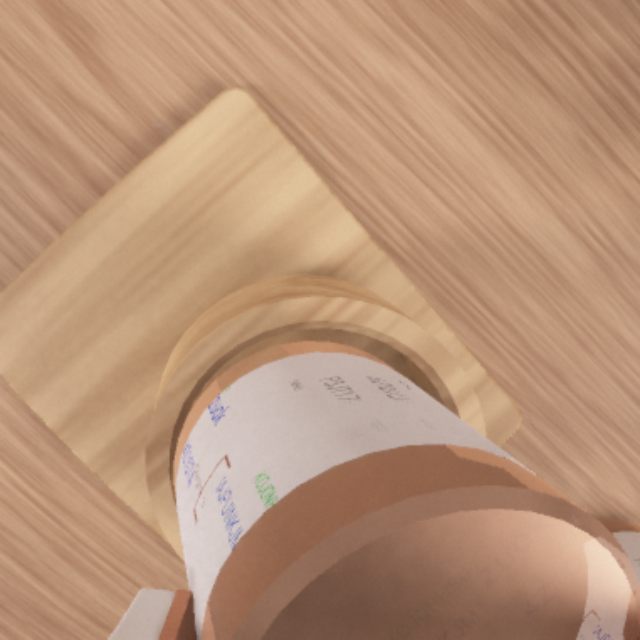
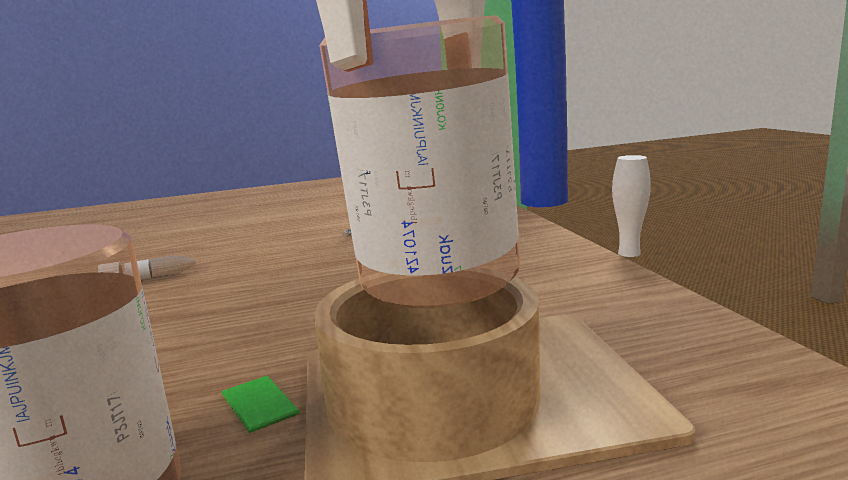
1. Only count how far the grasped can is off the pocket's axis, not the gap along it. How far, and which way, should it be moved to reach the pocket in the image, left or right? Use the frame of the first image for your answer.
2.9 mm right

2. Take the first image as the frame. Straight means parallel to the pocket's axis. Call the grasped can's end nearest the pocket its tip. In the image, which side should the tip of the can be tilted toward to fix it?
Right

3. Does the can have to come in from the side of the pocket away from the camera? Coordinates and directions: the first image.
No

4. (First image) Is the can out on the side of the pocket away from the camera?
No

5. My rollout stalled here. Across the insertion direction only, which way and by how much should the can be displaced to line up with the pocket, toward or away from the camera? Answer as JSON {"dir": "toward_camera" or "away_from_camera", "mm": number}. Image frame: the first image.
{"dir": "away_from_camera", "mm": 5.0}

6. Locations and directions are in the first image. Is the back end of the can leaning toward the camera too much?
No

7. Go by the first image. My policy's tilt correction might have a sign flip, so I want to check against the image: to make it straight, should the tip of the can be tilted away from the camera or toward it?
The tip should be tilted away from the camera.

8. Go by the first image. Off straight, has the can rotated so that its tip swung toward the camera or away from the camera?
Toward the camera
